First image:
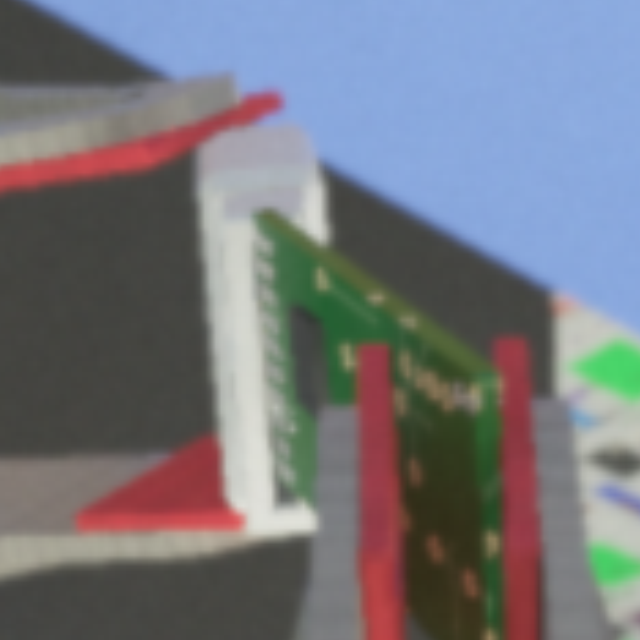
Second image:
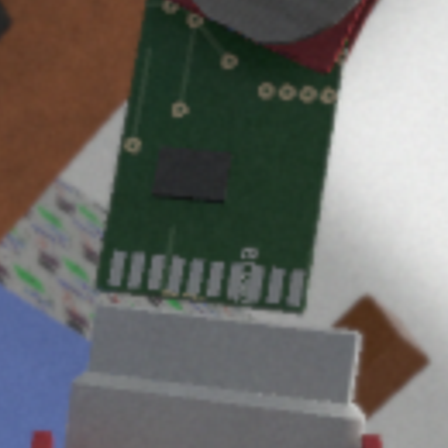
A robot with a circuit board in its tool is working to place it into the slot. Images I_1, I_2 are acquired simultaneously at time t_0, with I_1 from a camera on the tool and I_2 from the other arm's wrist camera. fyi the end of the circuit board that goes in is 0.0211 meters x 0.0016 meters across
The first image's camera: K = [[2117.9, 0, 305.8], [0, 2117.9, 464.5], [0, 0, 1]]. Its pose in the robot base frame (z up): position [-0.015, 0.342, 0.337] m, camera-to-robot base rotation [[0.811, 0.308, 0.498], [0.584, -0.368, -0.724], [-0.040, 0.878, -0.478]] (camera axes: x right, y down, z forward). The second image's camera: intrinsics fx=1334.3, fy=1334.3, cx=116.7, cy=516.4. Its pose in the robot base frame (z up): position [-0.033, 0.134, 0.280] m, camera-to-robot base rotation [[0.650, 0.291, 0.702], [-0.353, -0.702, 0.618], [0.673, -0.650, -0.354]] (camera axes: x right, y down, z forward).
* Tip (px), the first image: [274, 344]

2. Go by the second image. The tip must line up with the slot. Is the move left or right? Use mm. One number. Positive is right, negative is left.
3.2

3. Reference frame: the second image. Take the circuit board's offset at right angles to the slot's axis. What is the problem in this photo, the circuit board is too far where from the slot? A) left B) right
A
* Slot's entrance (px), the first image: [276, 379]
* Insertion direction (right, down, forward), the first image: [-0.05, -0.37, 0.93]
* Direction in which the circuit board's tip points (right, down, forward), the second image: [-0.17, 0.98, -0.14]

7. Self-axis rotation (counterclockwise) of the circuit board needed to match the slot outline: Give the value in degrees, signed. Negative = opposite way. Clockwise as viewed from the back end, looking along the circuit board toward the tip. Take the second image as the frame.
-1

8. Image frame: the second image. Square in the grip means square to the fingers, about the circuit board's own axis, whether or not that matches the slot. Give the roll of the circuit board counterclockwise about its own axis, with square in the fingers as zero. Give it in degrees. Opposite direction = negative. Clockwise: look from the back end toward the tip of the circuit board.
2
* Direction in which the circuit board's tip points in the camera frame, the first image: [-0.32, -0.33, 0.89]
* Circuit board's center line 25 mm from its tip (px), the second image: [237, 67]
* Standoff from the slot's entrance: 1.2 mm
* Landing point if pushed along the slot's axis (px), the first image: [274, 339]
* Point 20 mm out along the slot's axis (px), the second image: [255, 109]
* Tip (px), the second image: [198, 301]
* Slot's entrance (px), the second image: [228, 316]
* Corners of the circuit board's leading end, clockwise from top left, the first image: [251, 210], [271, 206], [297, 471], [277, 475]
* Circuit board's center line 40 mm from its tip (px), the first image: [485, 533]

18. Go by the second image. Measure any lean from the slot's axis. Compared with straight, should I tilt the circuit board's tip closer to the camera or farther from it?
Farther from the camera.

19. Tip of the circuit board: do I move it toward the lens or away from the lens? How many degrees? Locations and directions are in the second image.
Away from the lens, 16°
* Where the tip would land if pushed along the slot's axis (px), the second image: [197, 313]
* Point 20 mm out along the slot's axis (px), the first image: [287, 477]
